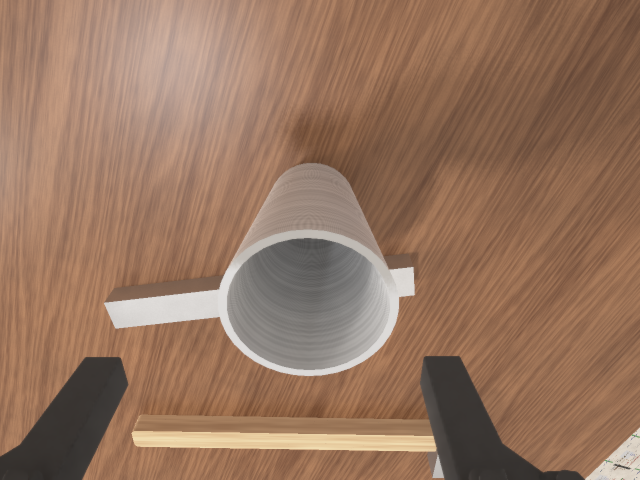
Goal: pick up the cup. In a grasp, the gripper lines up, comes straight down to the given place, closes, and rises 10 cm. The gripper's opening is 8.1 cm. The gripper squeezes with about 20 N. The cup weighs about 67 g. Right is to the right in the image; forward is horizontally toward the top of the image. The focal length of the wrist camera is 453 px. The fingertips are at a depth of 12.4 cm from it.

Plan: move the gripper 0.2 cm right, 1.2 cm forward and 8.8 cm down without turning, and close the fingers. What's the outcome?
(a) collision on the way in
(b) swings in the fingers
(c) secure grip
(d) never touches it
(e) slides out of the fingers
e
